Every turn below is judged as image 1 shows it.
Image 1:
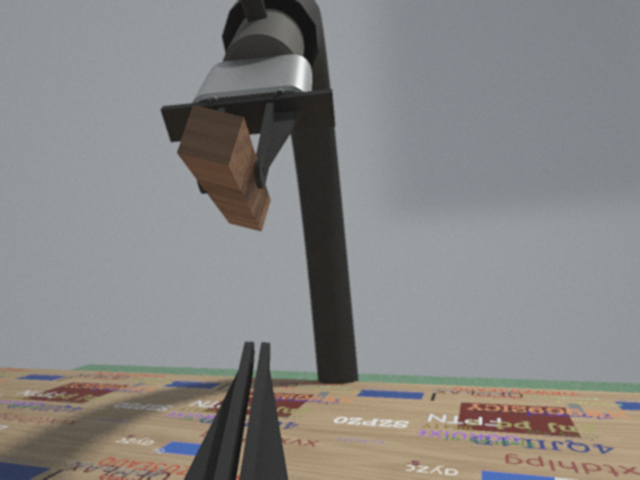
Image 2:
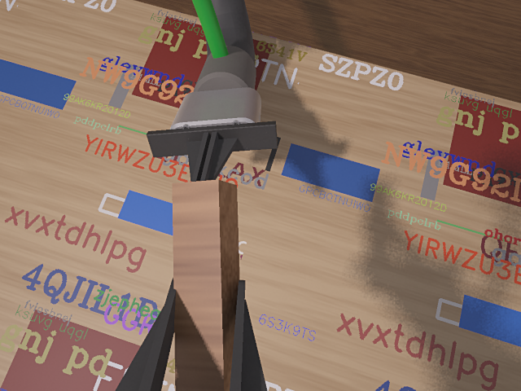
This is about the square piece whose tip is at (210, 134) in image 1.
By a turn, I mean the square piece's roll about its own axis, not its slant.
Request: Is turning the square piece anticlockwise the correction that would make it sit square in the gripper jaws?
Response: yes

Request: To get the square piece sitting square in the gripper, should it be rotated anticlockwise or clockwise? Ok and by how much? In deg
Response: anticlockwise, 18 degrees
